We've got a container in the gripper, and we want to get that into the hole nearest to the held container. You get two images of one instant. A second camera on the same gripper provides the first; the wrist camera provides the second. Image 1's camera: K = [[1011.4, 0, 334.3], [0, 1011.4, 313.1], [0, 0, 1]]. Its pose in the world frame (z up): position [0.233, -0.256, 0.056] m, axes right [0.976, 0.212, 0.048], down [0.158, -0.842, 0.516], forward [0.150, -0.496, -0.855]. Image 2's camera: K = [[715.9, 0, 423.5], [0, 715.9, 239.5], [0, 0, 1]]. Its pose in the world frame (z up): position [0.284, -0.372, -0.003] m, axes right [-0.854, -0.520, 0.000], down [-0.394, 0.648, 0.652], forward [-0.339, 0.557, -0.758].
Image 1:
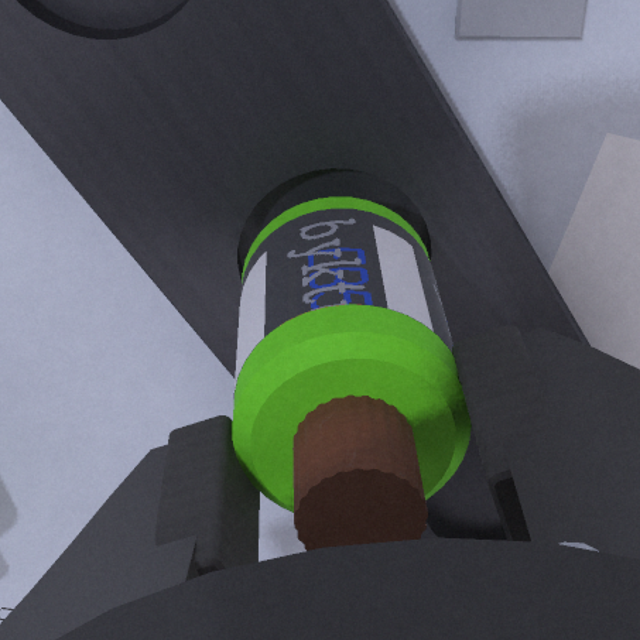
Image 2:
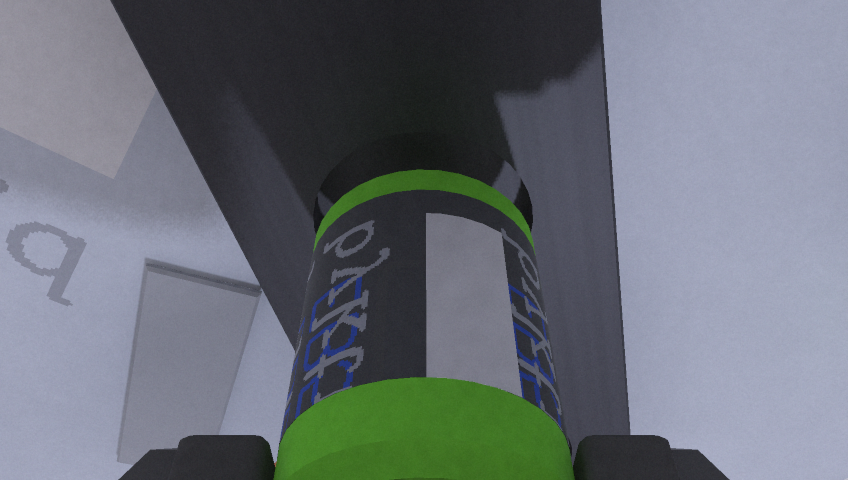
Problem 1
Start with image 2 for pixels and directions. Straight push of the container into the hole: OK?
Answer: Yes. It's lined up and straight, so guide it straight in.
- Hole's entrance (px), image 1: (334, 258)
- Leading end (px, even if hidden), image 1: (336, 276)
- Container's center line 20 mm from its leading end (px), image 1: (344, 354)
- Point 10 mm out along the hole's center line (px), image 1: (338, 293)
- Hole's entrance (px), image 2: (423, 225)
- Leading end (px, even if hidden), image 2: (423, 248)
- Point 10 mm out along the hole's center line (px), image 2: (423, 279)
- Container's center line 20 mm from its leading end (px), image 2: (423, 378)
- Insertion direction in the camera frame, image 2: [0.00, -0.65, 0.76]
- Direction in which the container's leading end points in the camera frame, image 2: [0.00, -0.66, 0.76]
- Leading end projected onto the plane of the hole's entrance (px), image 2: (423, 223)
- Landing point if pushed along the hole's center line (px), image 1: (334, 260)

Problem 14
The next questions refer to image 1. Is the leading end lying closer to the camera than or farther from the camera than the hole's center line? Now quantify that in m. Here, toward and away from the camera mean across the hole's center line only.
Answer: 0.0004 m farther

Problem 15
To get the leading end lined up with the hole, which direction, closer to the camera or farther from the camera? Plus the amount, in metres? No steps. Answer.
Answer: 0.0004 m closer
